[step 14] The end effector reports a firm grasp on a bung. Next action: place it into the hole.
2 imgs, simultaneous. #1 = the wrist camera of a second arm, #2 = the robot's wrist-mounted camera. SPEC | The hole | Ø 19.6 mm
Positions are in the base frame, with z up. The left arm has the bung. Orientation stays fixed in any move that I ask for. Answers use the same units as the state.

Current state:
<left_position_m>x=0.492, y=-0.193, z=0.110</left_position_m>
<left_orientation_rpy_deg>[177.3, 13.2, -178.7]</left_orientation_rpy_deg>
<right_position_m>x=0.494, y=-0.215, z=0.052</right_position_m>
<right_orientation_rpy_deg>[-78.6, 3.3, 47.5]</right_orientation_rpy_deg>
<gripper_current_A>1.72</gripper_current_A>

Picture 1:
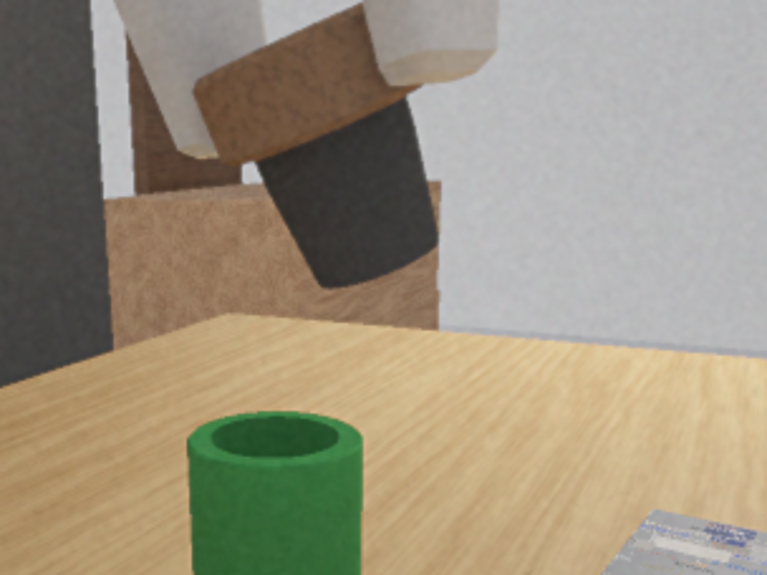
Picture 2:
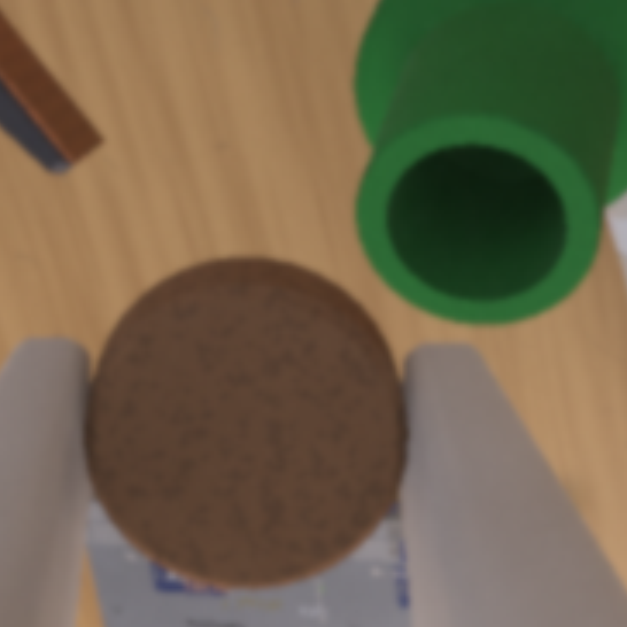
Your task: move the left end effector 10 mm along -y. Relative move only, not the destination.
x=0.000, y=-0.010, z=0.000

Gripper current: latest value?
1.72 A

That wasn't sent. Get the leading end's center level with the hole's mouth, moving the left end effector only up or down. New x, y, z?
x=0.492, y=-0.193, z=0.082
